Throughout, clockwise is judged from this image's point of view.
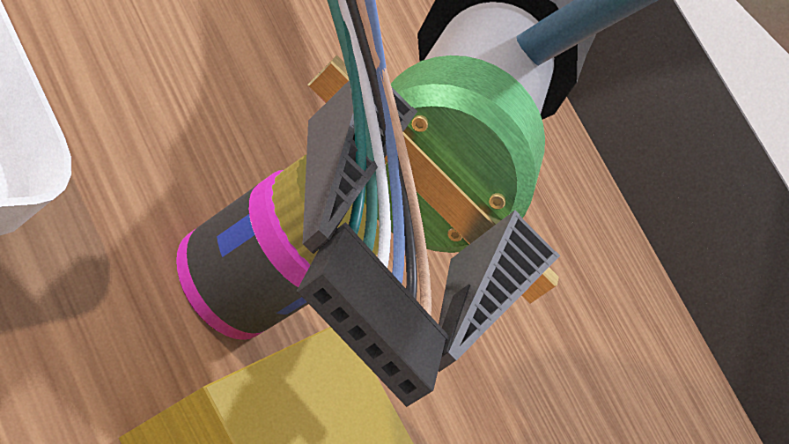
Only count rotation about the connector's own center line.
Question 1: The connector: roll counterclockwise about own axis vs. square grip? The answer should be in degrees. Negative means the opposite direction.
-5
